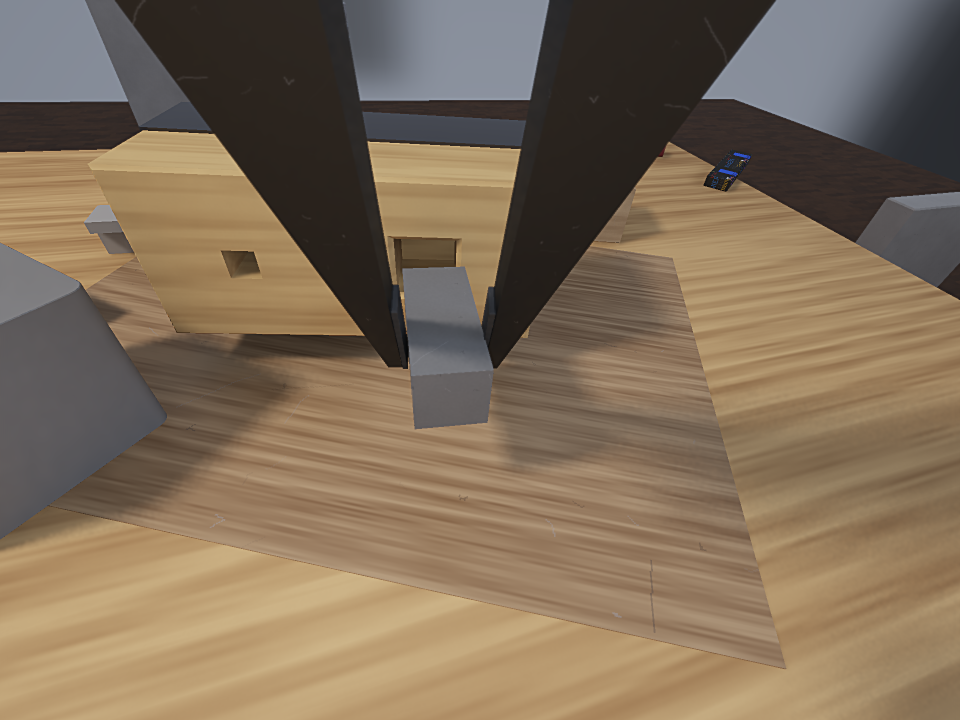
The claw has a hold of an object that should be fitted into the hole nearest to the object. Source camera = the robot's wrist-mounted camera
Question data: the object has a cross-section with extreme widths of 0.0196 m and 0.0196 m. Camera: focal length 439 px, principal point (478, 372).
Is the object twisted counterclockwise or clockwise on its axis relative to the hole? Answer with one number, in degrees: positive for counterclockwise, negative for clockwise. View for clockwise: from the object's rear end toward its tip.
0

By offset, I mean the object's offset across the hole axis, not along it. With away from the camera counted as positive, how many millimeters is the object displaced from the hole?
3.5 mm

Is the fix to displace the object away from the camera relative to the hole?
No

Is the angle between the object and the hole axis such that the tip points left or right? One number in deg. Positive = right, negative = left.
-7

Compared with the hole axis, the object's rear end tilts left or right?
right

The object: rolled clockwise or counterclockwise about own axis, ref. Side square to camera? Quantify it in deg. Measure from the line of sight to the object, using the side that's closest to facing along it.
clockwise, 8°

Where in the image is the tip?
(434, 293)

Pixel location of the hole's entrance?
(425, 270)

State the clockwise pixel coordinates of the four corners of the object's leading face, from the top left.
(402, 268), (464, 266), (462, 316), (405, 319)

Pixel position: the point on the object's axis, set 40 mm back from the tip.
(448, 378)

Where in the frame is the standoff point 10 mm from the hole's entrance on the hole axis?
(424, 286)

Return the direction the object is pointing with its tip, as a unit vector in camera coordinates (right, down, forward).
[-0.17, -0.69, 0.71]

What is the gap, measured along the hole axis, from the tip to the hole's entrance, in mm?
8.6 mm

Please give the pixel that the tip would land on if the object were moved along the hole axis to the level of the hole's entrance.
(434, 279)
